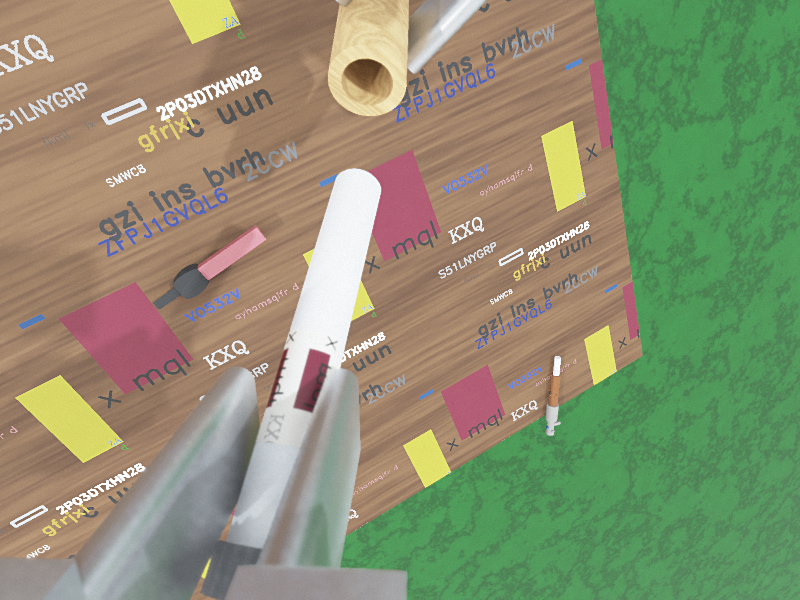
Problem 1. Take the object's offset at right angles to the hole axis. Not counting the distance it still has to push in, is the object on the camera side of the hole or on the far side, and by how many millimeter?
On the far side, 15.2 mm.
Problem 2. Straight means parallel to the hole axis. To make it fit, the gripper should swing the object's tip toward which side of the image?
Left
